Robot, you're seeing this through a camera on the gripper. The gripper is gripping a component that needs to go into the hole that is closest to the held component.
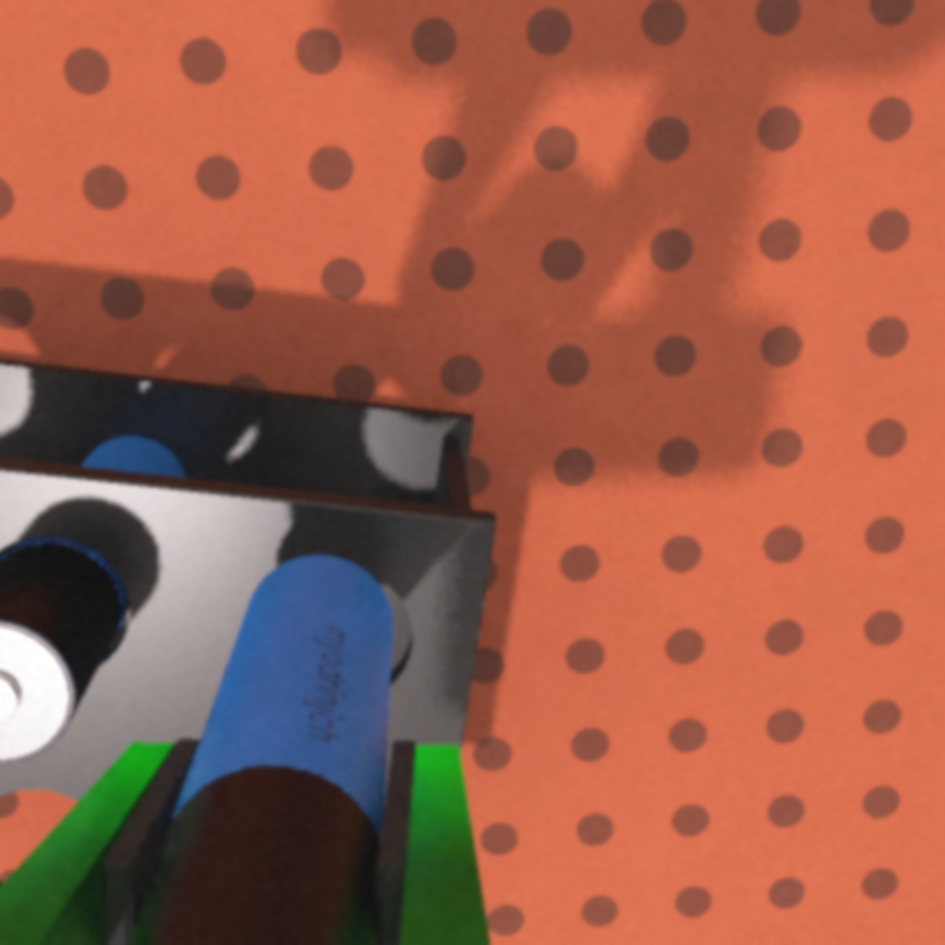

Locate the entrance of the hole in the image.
(335, 638)

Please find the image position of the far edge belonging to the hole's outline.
(326, 706)

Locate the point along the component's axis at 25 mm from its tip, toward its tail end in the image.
(297, 735)

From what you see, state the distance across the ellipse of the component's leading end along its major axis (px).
147

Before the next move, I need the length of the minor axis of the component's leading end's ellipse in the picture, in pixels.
135

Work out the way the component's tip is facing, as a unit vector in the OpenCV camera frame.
[-0.02, -0.19, 0.98]

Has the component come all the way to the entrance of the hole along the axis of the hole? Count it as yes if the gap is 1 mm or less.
no

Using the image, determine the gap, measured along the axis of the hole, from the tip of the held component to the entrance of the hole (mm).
9

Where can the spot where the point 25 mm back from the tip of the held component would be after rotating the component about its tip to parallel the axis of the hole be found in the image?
(301, 743)

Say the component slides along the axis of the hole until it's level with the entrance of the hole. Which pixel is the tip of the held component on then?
(324, 589)

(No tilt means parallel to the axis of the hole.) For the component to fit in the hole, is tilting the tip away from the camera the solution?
No

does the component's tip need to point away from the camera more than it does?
no

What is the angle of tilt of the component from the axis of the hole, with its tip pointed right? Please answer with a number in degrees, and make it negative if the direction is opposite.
+1

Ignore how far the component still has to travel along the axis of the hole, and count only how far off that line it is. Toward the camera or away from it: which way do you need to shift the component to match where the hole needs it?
Away
